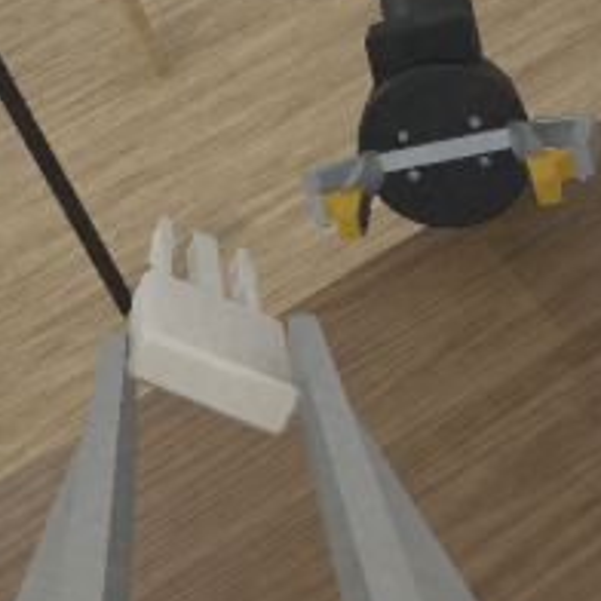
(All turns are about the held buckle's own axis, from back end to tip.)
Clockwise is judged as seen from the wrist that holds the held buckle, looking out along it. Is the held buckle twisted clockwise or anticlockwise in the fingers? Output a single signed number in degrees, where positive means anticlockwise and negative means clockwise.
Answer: -29

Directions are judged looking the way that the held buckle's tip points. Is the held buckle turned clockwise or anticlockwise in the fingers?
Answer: clockwise

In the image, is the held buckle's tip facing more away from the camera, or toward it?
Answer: away

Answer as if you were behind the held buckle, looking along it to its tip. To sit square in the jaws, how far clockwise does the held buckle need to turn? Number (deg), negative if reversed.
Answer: -29
